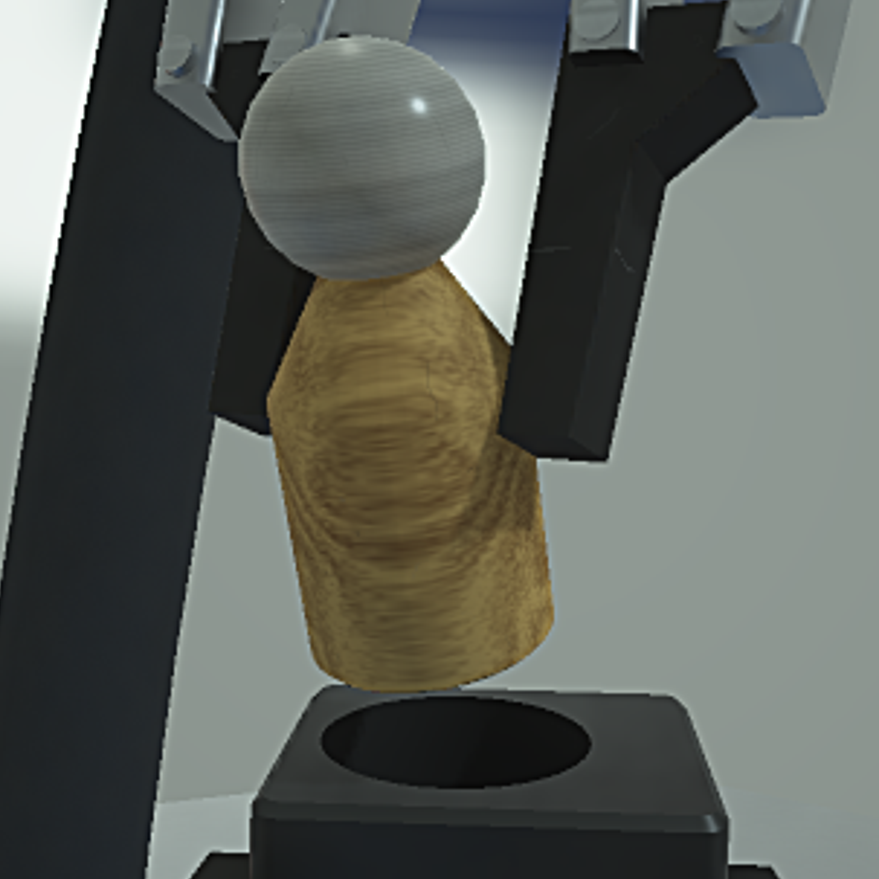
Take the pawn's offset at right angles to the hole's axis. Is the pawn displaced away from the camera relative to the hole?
No
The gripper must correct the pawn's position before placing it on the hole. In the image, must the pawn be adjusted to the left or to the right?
To the right
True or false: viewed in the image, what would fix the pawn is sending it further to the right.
True
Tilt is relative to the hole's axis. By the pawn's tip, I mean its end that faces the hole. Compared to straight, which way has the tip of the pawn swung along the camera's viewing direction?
Away from the camera
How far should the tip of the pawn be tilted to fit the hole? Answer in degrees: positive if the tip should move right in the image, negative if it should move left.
-9°
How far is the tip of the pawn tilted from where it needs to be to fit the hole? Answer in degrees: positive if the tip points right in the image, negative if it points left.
+9°
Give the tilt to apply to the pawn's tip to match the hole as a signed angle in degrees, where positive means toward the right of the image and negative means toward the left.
-9°
